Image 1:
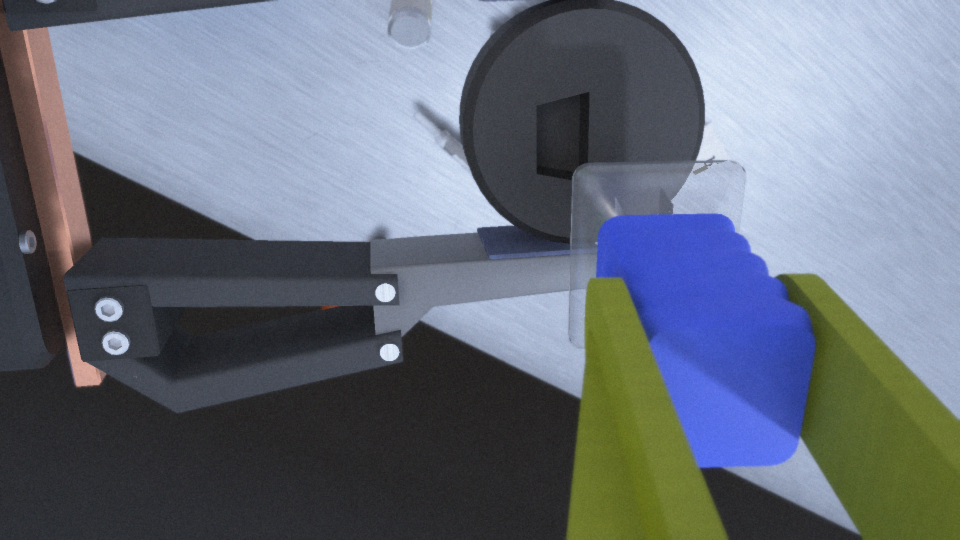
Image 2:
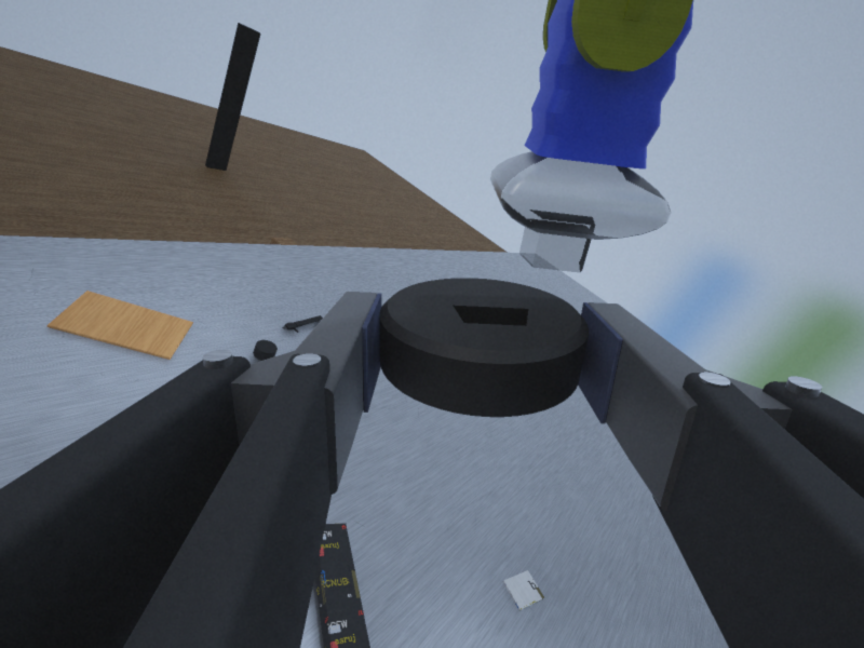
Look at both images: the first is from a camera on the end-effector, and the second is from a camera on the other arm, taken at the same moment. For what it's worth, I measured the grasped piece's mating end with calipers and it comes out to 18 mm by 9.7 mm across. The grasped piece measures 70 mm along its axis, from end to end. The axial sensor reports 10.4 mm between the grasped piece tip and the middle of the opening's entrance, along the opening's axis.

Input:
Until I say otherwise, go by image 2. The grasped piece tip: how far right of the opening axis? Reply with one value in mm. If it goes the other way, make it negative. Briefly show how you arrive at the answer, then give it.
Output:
Tip at [553, 264], opening at [492, 315]
Gap along the axis ≈ 10.4 mm
Pushed straight in, it lands at [547, 298]
Its miss has a component of 52.0 px right
Scale that way ≈ 3.71 px/mm
Offset = 52.0 / 3.71 = 14.0 mm
So: 14.0
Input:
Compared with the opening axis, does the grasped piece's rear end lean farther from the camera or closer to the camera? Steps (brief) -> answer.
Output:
If it were straight, the grasped piece would be seen about 75° from end-on
It's seen about 72° from end-on
Its rear end leans 75 - 72 = 3° closer to the camera, so its tip points farther from the camera
So: Closer
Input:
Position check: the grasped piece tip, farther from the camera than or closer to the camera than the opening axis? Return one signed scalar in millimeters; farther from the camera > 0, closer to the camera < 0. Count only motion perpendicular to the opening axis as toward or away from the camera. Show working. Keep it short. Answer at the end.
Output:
Image 2: tip at [553, 264], opening at [492, 315]
Image 1: tip at [635, 223], opening at [562, 139]
Let g be the gap along the axis, d the offset away from image 2's camera, and s the offset to the right in image 2
s ≈ 14.0 mm
In image 2 it looks 15.9 mm out along the axis: 0.93 g + 0.37 d - 0.02 s = 15.9
In image 1 it looks 24.6 mm out along the axis: 0.26 g + 0.79 d + 0.55 s = 24.6
Solving: g = 10.2 mm, d = 18.0 mm
So: 18.0
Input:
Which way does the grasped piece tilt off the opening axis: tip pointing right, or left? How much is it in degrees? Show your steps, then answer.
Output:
Tip at [553, 264]
30 mm back along its center line: [581, 150]
If it were straight, that would be at [570, 149]
The difference has a component of 10.7 px right
At about 4.13 px/mm, that's 10.7 / 4.13 = 2.6 mm
Its rear end leans asin(2.6 / 30) = 5° that way, so its tip points left
So: Left, 5 degrees
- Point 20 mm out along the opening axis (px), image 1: [580, 158]
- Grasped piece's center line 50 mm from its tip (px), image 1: [690, 332]
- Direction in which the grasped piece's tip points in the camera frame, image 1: [-0.01, -0.41, 0.91]
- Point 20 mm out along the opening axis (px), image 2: [500, 238]
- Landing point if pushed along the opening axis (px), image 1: [623, 210]
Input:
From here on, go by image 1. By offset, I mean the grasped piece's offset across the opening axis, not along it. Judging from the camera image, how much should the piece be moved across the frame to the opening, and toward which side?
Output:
15.0 mm toward the left
